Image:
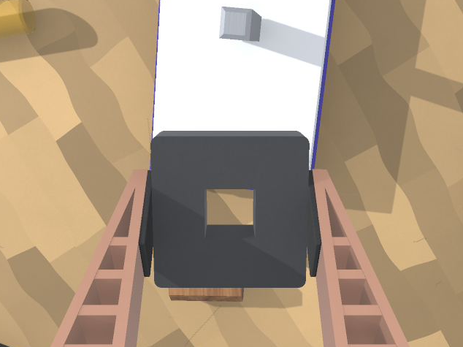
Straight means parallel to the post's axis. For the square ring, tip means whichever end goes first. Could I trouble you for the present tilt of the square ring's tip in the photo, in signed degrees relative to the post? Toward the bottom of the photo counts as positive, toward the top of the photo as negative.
+2°
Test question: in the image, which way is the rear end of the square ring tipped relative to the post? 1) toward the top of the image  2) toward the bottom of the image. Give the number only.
1
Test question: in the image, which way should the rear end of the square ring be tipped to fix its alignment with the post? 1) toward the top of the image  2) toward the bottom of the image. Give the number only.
2
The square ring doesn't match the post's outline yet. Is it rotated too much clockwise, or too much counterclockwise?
It's rotated too much counterclockwise.
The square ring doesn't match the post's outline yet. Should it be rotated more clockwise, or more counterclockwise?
It should be rotated more clockwise.
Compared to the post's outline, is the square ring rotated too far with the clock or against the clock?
against
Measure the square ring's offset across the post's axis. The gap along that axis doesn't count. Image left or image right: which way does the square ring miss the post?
Image right
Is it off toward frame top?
No
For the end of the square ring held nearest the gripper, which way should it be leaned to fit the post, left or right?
left
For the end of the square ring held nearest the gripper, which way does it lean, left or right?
right
